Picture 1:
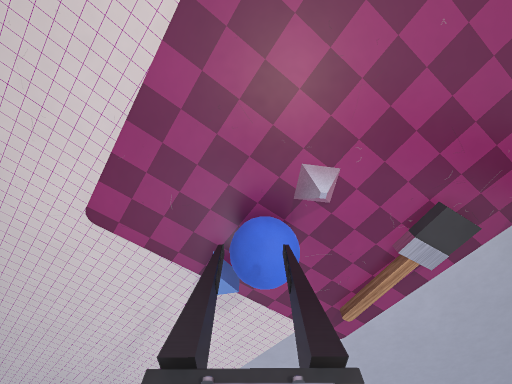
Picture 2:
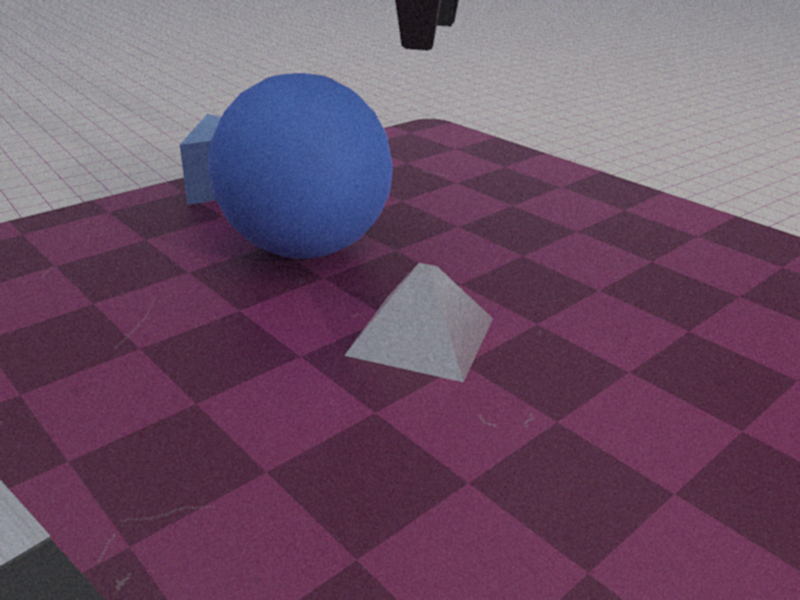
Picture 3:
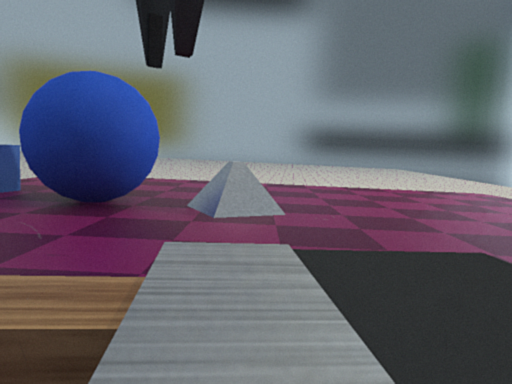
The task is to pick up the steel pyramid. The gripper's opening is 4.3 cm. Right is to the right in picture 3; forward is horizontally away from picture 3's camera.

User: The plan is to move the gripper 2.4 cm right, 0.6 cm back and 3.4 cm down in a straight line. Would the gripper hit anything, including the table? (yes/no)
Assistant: no
